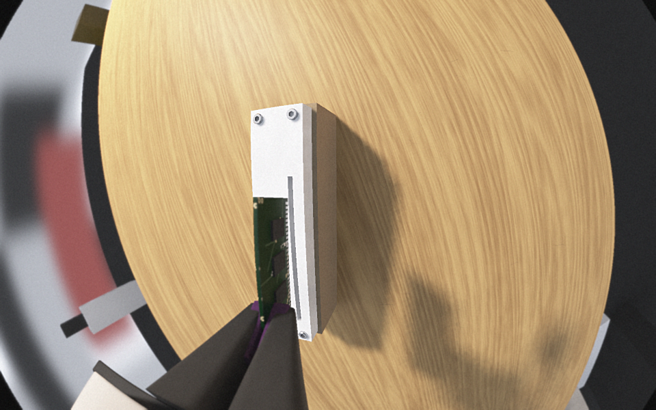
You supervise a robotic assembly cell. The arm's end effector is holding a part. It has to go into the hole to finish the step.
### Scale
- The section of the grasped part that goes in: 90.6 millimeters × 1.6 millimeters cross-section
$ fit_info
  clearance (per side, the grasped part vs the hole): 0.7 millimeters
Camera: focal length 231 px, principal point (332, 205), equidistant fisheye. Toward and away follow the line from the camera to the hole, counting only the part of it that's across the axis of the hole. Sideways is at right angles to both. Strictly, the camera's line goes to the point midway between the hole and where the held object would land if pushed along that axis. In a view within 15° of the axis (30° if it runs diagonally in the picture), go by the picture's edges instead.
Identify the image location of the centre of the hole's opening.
(294, 258)
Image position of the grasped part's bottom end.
(288, 289)
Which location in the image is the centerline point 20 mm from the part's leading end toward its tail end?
(276, 305)
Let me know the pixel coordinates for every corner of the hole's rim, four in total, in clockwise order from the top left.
(287, 177), (292, 178), (301, 320), (297, 319)
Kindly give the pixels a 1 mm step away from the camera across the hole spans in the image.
1.4
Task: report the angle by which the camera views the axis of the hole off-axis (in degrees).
36
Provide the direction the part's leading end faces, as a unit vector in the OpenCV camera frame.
[0.08, -0.02, 1.00]
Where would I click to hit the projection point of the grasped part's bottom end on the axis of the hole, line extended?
(276, 273)
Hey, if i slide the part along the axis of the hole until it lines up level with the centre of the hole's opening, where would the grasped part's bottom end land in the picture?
(304, 271)
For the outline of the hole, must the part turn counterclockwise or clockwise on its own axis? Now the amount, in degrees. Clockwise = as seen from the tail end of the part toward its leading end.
1° clockwise
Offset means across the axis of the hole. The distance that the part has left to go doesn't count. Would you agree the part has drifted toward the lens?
No
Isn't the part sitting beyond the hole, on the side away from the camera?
Yes
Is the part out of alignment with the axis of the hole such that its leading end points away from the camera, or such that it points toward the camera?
away
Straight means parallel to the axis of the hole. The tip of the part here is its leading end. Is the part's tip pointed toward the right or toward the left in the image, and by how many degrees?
Toward the left, 2°
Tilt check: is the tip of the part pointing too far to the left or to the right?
left
